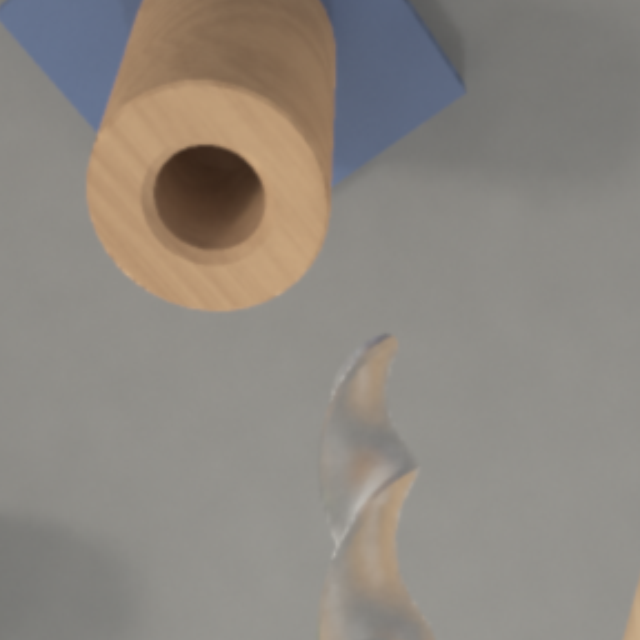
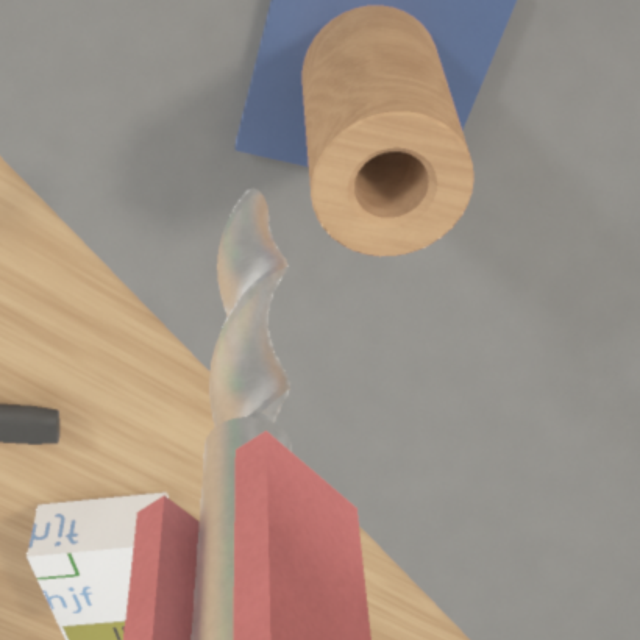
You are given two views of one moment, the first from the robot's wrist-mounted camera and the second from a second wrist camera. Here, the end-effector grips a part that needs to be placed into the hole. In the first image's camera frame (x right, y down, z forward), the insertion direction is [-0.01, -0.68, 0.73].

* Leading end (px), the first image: (364, 368)
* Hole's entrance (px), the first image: (208, 203)
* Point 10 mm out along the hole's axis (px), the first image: (200, 250)
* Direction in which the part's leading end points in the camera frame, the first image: [-0.03, -0.68, 0.74]
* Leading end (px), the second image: (254, 217)
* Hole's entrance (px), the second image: (392, 189)
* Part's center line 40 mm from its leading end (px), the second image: (249, 403)
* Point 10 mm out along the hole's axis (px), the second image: (398, 224)
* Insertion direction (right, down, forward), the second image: [0.01, -0.69, 0.72]
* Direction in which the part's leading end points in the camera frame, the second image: [0.02, -0.70, 0.71]
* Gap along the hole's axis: 8.8 mm
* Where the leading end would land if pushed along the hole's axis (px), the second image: (254, 187)
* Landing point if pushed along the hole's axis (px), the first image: (364, 325)
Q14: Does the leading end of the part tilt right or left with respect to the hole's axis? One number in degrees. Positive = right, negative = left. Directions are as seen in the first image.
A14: -1
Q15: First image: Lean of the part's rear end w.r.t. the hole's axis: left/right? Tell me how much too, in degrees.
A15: Right, 1 degree
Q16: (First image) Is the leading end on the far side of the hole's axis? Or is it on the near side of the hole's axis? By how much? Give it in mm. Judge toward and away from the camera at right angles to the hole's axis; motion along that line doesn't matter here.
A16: Far side, 12.1 mm
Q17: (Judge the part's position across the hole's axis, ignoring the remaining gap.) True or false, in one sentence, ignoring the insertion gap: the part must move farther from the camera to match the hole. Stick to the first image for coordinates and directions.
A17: False, it must not move farther from the camera.
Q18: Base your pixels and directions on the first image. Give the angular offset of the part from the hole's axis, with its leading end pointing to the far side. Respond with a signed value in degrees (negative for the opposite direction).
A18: 0
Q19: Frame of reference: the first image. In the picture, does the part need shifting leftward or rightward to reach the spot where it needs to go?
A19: It needs shifting leftward.
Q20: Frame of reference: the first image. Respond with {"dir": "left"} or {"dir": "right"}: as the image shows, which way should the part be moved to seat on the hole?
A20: {"dir": "left"}
